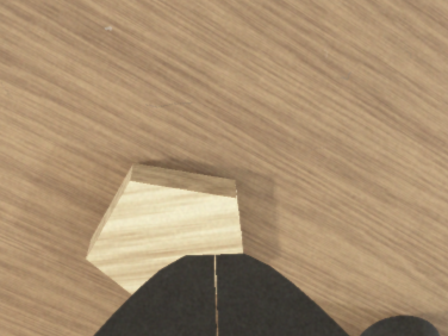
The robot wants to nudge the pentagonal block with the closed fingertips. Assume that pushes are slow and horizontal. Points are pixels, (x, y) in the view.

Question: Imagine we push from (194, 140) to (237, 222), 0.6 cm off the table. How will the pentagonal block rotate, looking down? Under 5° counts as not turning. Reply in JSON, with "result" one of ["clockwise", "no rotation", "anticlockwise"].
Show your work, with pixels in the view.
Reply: In the view, it goes mostly down.
The center of mass is at (172, 239).
The push's line passes right of the center of mass.
Pushing down, right of the center of mass, turns it clockwise.
Answer: {"result": "clockwise"}
